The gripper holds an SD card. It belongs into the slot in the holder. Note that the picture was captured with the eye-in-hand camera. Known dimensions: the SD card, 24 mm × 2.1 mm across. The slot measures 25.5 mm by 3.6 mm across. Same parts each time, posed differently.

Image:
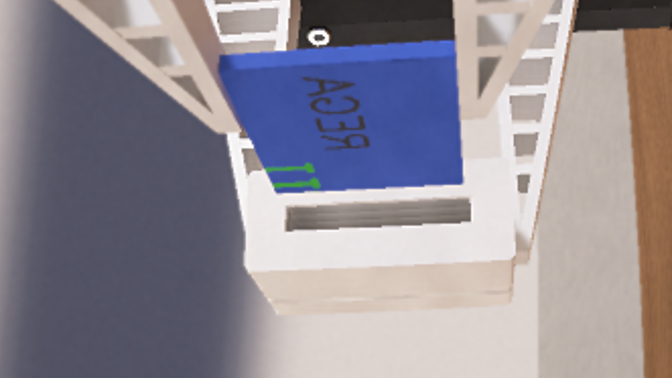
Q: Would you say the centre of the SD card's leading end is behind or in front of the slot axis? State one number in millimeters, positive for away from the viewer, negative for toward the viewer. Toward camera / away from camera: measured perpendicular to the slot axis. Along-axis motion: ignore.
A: 0.0

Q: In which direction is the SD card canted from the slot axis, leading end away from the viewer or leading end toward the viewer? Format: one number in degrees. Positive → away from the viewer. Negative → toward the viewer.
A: 0
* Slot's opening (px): (377, 214)
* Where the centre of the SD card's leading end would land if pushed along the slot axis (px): (377, 214)
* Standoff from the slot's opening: 11.2 mm

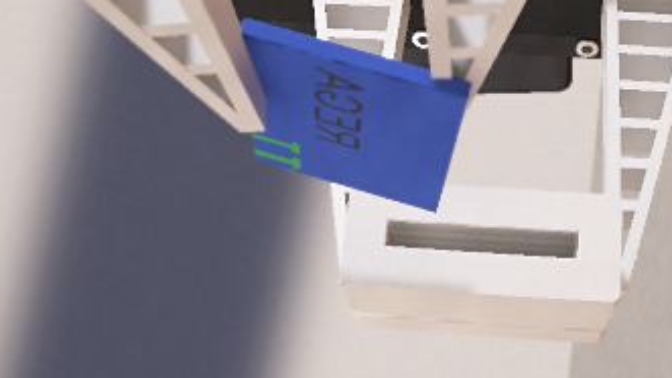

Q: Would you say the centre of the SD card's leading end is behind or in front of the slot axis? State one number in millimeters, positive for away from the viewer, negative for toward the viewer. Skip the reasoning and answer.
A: 7.9

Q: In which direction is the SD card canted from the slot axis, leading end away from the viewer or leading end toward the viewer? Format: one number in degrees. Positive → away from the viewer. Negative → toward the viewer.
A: 2
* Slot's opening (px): (482, 239)
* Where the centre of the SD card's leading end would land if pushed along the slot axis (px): (356, 205)
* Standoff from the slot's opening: 8.9 mm

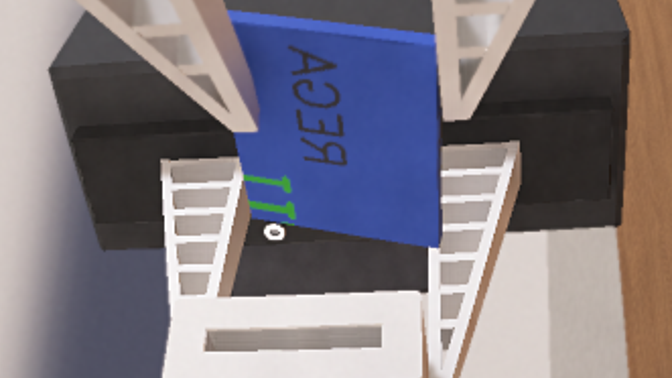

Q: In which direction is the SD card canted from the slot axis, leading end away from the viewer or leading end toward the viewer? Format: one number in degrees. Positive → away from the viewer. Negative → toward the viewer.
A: -1
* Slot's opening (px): (292, 338)
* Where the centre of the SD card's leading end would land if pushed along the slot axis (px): (366, 329)
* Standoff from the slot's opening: 23.4 mm
